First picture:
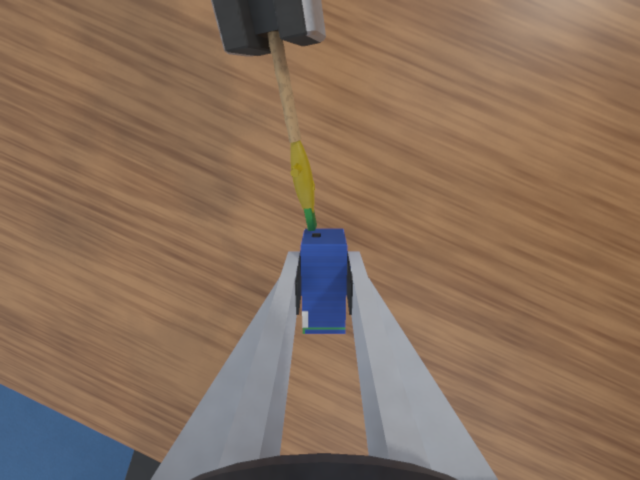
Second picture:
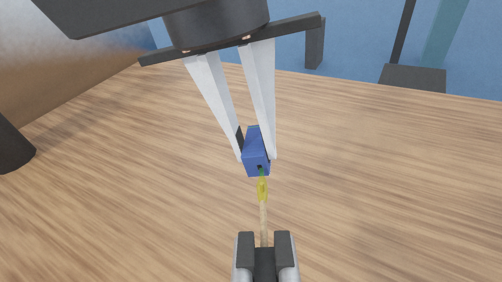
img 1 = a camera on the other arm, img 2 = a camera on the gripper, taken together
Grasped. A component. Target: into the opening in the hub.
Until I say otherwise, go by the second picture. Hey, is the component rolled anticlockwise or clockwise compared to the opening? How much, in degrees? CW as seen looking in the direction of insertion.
Unclear from this view: probably between 15° clockwise and 27° anticlockwise. I'd look again from closer, or from another side.
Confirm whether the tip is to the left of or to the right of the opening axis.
Right
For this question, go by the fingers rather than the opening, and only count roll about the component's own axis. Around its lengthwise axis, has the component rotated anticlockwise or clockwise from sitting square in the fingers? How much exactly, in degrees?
Unclear from this view: somewhere between 23° clockwise and 19° anticlockwise. A closer look or another angle would help.
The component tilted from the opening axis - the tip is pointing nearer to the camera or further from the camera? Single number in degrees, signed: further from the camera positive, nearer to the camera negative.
12
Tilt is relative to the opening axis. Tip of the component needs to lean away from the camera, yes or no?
No
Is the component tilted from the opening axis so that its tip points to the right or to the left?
Left
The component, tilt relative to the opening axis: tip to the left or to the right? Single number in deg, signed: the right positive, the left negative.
-6
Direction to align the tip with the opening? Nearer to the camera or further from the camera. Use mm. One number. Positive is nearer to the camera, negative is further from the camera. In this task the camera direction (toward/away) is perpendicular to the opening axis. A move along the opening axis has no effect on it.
-0.1
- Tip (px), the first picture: (312, 228)
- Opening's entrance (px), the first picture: (316, 235)
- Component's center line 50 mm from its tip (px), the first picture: (286, 94)
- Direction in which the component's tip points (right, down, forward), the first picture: [0.16, 0.89, 0.43]
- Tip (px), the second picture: (261, 170)
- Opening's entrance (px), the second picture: (259, 167)
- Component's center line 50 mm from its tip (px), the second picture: (263, 225)
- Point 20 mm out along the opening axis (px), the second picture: (256, 189)
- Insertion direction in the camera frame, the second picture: [0.12, -0.64, 0.76]
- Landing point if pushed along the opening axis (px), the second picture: (261, 167)
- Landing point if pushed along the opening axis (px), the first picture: (312, 234)
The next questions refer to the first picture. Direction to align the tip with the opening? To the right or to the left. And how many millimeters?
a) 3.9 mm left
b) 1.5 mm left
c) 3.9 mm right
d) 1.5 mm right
d
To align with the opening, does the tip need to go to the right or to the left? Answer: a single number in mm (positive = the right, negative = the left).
1.5
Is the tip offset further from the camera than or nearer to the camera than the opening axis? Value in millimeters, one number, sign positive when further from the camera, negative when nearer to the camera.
0.4
